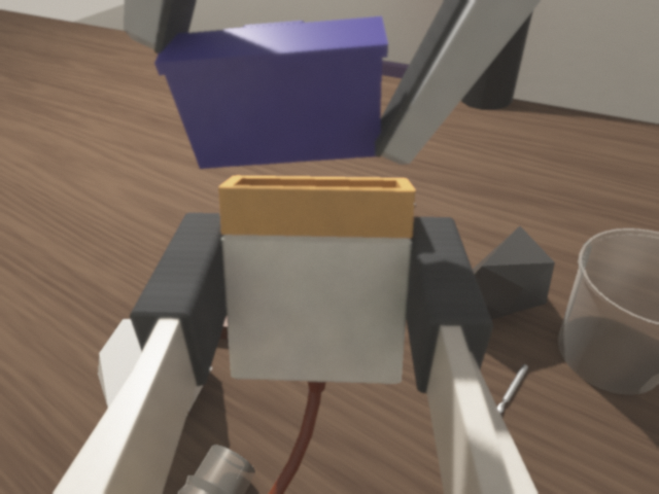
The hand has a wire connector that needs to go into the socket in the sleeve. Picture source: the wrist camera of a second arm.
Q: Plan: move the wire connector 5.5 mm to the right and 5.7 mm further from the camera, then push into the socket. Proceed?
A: No. Tilt the wire connector's back end 6 degrees to the right and 32 degrees further from the camera, pivoting on its leading end. Roll it 2 degrees clockwise, as seen from its back end. Then make that move, and push it straight in.
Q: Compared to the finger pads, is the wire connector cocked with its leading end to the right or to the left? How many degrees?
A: 26 degrees right
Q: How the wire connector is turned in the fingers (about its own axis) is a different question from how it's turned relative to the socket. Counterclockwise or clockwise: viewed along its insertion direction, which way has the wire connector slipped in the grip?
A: It has slipped counterclockwise in the grip.
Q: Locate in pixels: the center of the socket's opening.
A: (317, 182)
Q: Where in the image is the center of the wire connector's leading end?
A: (289, 149)
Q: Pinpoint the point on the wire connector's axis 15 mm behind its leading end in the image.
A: (277, 76)
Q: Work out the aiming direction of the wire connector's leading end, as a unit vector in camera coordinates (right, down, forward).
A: [0.07, 0.63, 0.77]
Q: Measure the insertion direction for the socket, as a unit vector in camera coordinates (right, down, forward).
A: [-0.01, 0.95, 0.32]
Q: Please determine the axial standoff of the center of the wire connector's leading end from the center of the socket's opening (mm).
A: 7.5
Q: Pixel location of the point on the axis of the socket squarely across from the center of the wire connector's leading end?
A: (317, 146)
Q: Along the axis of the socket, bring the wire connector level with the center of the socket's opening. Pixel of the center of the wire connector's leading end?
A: (290, 188)
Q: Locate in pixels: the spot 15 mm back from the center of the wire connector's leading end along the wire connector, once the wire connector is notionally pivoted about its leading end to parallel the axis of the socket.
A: (288, 63)
